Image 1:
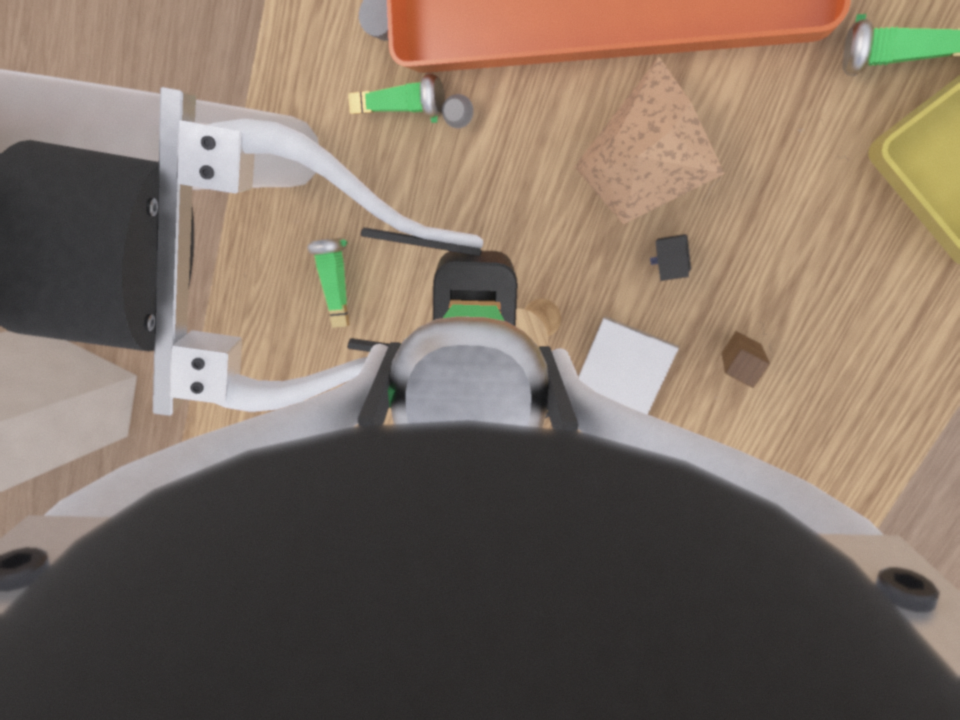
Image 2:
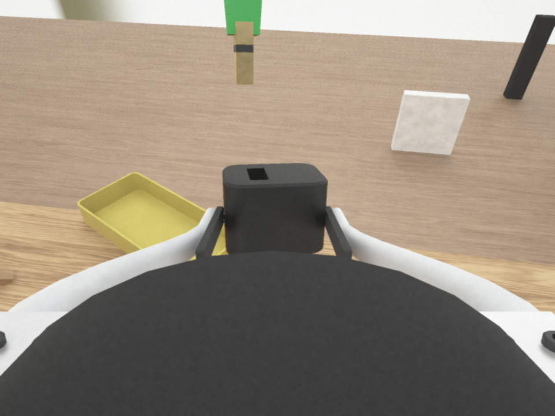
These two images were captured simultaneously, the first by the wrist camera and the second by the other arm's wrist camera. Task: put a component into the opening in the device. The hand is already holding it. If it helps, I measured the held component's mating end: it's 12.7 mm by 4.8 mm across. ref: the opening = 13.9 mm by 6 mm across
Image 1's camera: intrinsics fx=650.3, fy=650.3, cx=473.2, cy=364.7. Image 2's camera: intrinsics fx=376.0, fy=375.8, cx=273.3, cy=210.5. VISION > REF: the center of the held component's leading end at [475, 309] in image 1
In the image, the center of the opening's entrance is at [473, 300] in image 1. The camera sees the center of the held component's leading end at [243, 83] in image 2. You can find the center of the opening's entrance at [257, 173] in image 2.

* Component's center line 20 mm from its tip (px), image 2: [242, 7]
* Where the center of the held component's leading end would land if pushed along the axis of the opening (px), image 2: [245, 173]
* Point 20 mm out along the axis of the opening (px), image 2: [256, 111]
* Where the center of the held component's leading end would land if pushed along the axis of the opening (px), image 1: [475, 287]
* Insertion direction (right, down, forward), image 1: [0.00, -0.32, 0.95]
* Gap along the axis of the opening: 28.2 mm
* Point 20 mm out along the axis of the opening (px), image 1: [472, 316]
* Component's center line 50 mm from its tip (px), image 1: [470, 374]
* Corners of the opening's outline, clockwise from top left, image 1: [450, 289], [496, 290], [495, 310], [449, 309]
